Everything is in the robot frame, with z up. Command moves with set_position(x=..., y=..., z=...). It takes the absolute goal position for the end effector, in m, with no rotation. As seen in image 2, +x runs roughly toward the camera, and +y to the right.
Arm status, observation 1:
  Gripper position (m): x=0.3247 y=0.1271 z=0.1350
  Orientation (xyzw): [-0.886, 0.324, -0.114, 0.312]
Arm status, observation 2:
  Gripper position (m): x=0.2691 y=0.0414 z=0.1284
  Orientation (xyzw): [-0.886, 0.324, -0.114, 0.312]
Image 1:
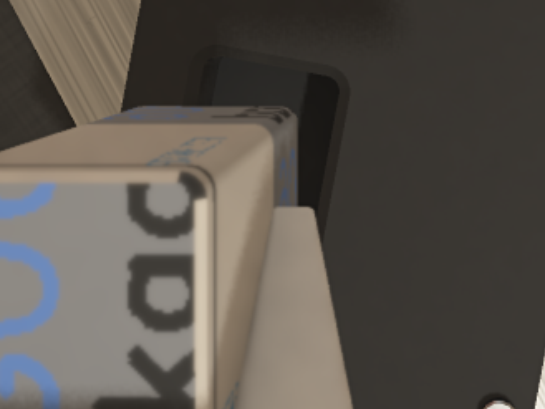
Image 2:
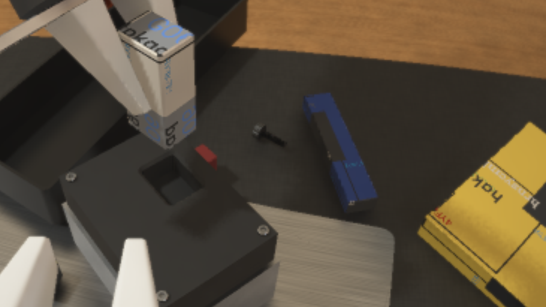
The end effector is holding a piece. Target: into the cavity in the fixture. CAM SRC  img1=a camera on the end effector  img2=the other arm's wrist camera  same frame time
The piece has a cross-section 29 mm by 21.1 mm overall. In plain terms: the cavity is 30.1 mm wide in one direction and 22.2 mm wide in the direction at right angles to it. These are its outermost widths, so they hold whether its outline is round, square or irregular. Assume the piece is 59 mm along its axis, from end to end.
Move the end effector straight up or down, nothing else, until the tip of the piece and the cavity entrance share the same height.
set_position(x=0.2691, y=0.0414, z=0.0893)
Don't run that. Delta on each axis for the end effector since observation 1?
x=-0.0556 y=-0.0857 z=-0.0066
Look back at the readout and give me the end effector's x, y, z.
x=0.2691 y=0.0414 z=0.1284
